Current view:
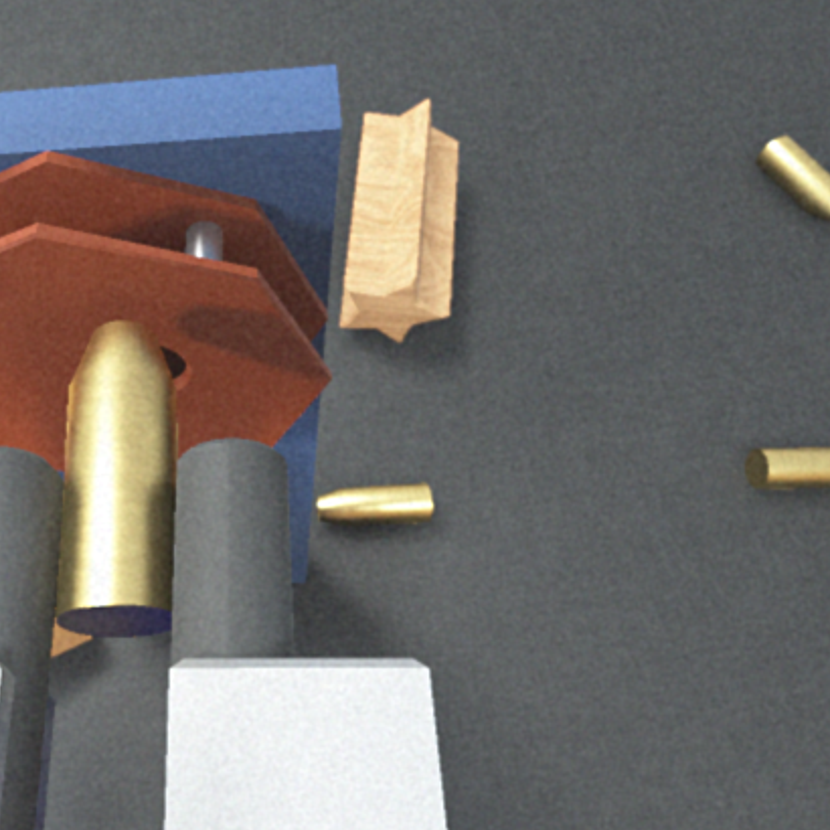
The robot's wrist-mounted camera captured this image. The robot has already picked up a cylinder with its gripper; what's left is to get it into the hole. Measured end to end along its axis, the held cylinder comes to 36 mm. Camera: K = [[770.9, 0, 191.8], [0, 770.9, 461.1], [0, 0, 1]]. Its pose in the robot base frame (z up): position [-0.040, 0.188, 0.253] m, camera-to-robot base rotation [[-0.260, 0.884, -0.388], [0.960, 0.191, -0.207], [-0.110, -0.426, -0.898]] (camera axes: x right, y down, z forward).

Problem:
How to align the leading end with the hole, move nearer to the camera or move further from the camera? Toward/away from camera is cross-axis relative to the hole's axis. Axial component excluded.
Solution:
Further

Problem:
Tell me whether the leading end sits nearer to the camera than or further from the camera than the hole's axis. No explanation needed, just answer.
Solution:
Nearer

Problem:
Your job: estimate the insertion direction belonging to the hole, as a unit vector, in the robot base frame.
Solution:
[-0.97, -0.24, 0.00]

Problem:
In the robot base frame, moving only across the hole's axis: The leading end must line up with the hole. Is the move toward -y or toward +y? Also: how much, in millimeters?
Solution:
1 mm -y

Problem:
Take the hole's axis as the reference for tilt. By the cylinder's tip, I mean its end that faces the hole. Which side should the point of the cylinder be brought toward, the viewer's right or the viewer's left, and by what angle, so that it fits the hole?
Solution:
The viewer's right, 2.2°

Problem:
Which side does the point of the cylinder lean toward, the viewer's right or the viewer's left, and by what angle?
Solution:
The viewer's left, 2.2°

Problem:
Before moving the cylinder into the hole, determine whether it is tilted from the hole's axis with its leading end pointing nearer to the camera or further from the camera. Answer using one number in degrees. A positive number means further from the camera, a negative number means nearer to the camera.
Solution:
2.1

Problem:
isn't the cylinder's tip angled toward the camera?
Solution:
no

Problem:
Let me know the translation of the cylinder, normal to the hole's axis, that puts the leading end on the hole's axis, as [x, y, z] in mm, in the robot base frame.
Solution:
[0.3, -1.2, -16.5]
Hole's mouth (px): (139, 371)
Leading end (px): (124, 340)
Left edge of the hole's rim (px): (92, 368)
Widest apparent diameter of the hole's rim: 95 px
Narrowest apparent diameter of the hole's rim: 50 px
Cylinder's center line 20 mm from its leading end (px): (121, 483)
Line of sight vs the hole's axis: 58.3 degrees
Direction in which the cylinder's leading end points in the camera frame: [-0.02, -0.89, 0.46]
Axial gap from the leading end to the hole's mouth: 6 mm
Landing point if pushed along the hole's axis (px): (127, 304)
